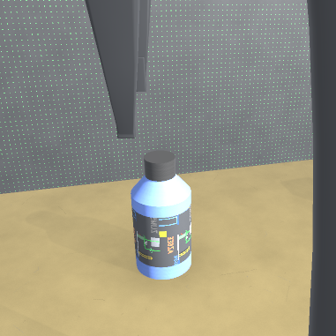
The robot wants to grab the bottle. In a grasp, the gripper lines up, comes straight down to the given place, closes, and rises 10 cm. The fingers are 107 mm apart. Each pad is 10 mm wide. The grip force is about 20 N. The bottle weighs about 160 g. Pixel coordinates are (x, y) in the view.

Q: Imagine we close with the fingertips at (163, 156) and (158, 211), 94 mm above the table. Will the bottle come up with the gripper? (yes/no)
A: yes
